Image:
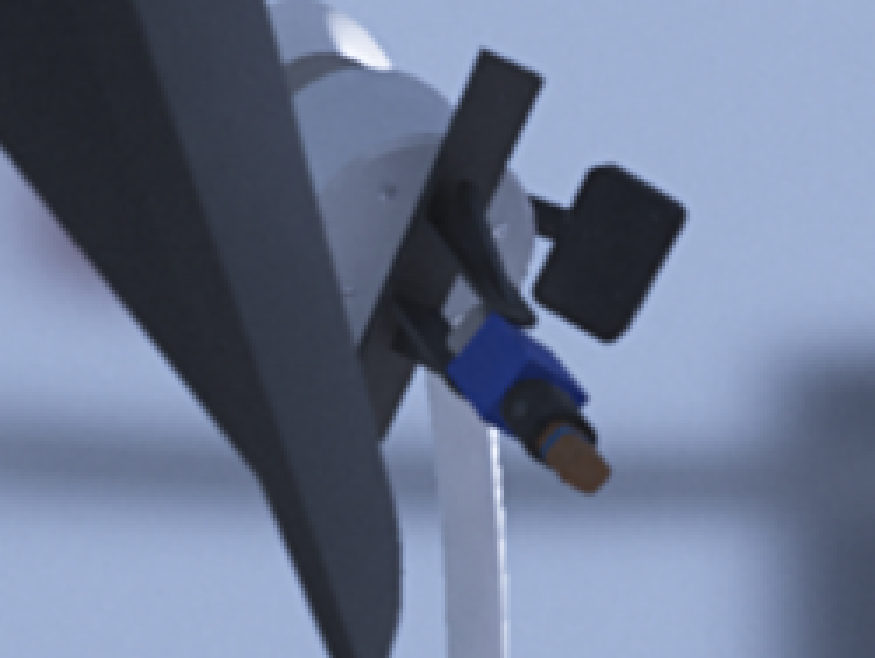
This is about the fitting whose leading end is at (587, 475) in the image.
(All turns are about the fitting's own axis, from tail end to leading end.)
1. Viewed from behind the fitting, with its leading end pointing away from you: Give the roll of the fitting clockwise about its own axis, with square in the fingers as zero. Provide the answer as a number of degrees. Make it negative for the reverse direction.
-16
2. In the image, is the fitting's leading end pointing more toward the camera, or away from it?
toward
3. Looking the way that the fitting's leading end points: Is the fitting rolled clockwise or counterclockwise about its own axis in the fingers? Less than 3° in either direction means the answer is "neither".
counterclockwise
